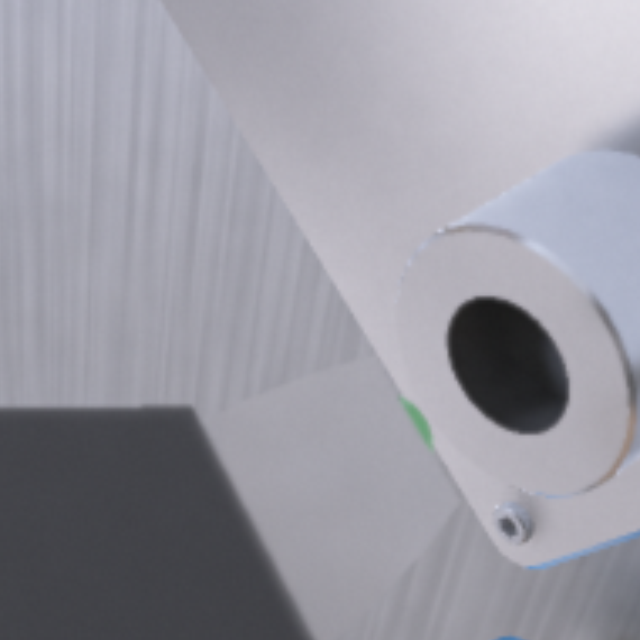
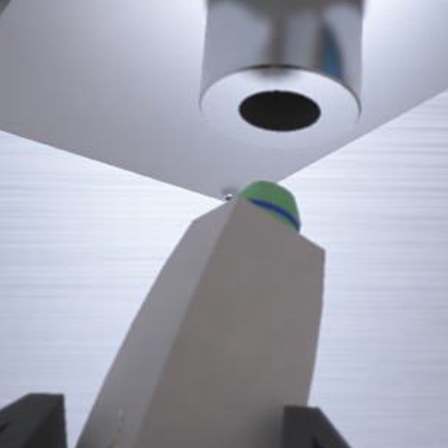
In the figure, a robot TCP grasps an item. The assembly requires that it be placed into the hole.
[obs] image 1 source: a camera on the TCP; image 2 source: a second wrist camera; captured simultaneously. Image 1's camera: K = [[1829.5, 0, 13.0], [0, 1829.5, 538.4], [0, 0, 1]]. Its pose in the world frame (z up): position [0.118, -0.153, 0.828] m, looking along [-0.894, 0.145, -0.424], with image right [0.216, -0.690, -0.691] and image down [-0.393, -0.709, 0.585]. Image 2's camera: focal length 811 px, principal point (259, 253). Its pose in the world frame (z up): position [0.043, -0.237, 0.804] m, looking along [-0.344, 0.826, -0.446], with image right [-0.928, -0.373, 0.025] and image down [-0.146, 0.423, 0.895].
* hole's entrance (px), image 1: (506, 366)
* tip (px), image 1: (390, 437)
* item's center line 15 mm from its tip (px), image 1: (278, 510)
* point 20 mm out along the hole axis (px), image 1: (329, 482)
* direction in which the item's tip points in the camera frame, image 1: [0.66, -0.38, 0.65]
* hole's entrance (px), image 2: (279, 111)
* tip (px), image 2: (271, 196)
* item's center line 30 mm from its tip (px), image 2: (204, 394)
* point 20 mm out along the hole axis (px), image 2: (272, 240)
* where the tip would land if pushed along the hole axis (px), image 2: (275, 111)
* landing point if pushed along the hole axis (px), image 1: (507, 360)
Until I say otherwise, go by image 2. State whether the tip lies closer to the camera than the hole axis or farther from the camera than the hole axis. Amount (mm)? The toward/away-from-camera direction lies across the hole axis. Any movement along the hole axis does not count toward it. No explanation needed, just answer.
0.0 mm
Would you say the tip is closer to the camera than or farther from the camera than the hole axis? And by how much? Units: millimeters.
0.0 mm
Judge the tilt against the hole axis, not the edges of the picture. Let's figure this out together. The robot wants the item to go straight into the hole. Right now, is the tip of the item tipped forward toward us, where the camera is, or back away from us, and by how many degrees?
Back away from us, 8 degrees.
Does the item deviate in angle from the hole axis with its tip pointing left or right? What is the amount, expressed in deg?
right, 13°
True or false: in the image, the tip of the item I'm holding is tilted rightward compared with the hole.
True
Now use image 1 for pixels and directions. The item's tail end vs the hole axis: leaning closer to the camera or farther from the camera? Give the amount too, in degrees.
closer, 15°
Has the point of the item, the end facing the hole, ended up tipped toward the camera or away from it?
Away from it
